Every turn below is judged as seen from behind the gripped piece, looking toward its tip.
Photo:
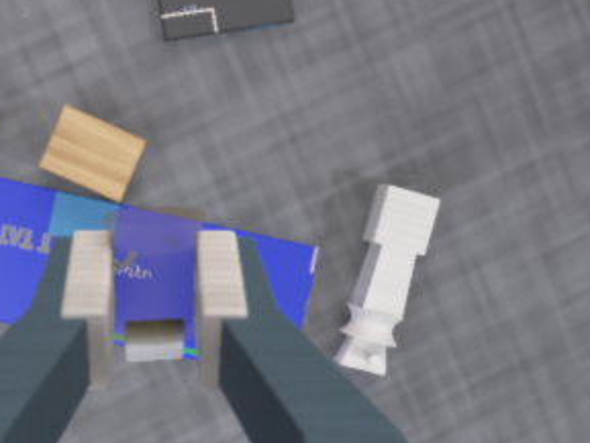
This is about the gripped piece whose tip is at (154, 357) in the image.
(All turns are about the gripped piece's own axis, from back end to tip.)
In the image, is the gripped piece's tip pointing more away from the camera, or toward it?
away
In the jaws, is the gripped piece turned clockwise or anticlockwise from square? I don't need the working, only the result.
anticlockwise
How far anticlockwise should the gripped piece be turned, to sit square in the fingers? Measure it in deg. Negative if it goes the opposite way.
-5
